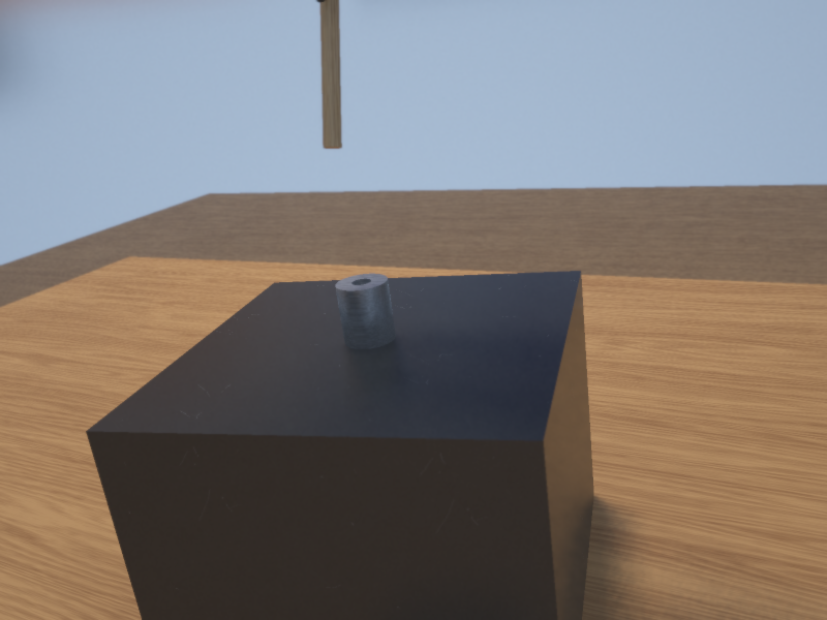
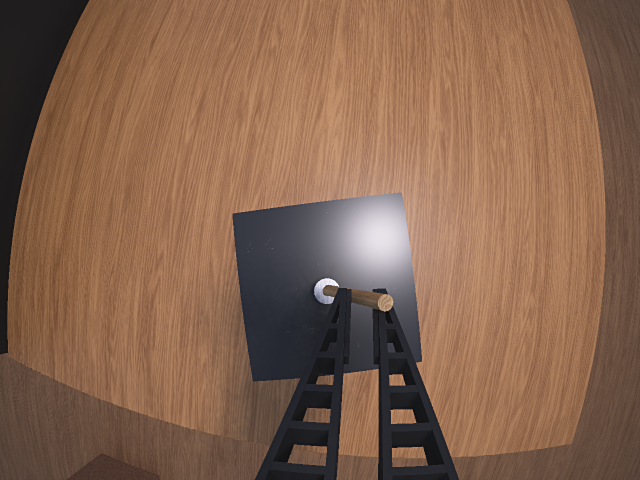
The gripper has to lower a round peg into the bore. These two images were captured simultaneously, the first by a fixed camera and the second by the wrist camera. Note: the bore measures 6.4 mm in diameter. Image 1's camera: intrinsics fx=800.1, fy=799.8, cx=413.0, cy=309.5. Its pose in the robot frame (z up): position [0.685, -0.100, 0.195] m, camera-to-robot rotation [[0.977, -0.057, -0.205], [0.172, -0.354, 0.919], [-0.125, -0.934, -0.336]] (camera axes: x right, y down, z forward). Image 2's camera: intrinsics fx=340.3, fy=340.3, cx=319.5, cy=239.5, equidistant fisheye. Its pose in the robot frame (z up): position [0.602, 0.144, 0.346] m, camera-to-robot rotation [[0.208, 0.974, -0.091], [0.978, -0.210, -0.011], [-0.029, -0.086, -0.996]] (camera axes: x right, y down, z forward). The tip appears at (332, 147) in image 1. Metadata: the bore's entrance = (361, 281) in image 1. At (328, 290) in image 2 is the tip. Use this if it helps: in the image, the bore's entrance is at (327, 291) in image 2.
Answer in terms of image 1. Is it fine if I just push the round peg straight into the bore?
No. Tilt the round peg's back end 8° to the left and 14° toward the viewer, pivoting on its tip. Move the round peg 2.5 mm to the right and 2.5 mm toward the viewer. Then push it straight in.
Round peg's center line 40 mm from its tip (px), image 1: (329, 14)
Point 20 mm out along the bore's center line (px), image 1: (352, 221)
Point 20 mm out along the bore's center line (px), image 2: (326, 293)
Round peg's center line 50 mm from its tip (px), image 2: (363, 297)
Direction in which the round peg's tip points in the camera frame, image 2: [-0.25, 0.08, 0.96]
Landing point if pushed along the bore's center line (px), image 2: (328, 286)
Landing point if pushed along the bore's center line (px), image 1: (353, 280)
